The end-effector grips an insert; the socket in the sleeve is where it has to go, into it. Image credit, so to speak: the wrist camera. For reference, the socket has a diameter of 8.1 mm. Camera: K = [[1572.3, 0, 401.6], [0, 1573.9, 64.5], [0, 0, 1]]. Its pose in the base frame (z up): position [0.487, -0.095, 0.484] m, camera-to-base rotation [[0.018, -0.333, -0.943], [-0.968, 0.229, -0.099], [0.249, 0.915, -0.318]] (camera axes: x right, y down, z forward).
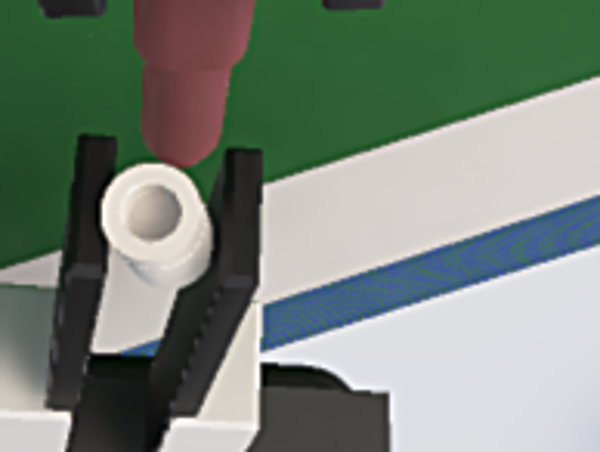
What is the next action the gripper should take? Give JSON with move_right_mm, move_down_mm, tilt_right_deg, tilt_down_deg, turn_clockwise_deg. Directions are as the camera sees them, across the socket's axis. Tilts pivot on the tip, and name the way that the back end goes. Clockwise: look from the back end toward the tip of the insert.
{"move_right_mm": -6.2, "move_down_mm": 4.1, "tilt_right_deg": -8, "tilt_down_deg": 6, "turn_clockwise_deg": 0}
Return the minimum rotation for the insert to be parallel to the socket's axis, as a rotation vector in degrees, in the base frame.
[0, -4, 9]
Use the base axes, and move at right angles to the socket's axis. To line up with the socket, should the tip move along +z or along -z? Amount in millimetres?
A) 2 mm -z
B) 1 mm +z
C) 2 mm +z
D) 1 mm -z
C
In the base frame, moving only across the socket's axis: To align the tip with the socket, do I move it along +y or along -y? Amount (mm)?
+y, 7 mm
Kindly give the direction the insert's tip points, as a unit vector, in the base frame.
[-0.99, 0.16, 0.04]
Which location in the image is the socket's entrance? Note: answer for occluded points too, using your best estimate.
(151, 211)
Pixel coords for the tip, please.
(179, 143)
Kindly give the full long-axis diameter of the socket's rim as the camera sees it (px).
59 px
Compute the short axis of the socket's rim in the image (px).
56 px
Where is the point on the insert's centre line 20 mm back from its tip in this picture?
(185, 81)
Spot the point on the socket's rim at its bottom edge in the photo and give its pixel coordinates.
(149, 240)
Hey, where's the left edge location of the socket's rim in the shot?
(122, 211)
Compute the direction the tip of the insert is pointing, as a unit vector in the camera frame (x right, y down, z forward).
[-0.16, 0.40, 0.90]
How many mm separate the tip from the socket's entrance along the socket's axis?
Unclear when looking along the axis: probably 19 to 42 mm. A look from the side would help.
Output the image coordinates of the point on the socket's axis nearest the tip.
(129, 174)
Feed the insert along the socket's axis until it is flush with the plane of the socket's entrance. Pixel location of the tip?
(196, 182)
